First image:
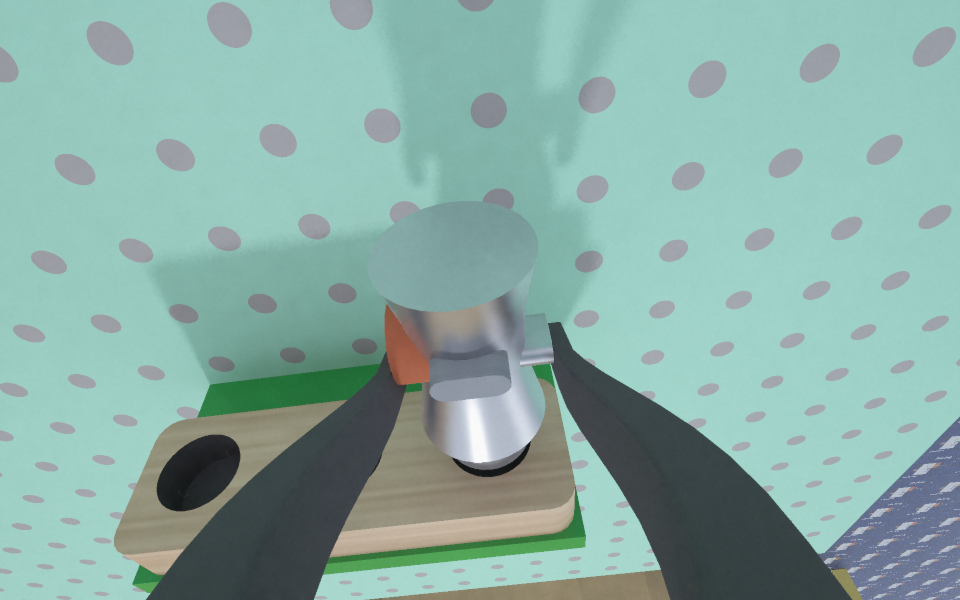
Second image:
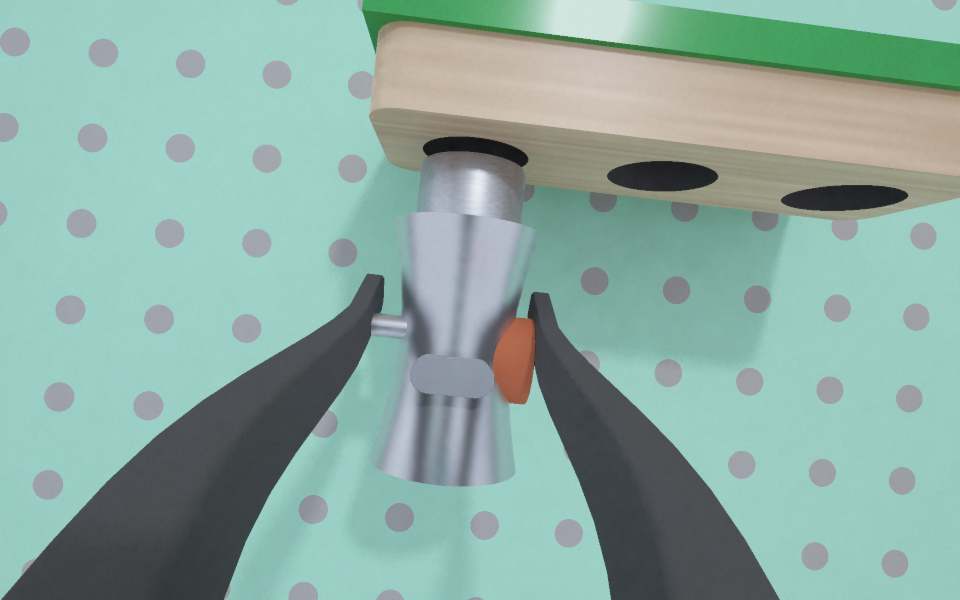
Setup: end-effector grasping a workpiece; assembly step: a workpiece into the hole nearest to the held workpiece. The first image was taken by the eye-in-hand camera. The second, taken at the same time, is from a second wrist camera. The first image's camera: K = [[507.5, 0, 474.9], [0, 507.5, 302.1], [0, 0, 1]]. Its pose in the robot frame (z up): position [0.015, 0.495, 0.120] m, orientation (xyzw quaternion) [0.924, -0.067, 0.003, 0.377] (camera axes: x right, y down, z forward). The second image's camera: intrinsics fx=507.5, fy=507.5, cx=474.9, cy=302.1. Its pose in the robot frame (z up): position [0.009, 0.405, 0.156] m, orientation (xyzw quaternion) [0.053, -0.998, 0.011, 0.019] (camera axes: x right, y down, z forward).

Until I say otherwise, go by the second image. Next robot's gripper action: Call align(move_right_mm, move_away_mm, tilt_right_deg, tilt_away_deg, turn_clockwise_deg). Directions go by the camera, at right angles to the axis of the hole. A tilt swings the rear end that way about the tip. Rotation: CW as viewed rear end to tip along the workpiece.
align(0.0, 0.1, 0, 0, 0)
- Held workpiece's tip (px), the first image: (487,432)
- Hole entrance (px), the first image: (488,437)
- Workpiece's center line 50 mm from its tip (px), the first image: (462,304)
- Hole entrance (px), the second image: (475,155)
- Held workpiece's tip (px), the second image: (474,168)
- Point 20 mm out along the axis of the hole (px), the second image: (465,245)
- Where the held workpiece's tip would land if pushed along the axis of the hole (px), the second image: (475,155)
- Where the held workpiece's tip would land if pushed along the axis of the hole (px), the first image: (488,437)
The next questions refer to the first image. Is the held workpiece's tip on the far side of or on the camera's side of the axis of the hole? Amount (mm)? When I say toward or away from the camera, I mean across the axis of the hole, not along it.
Camera's side, 0.1 mm
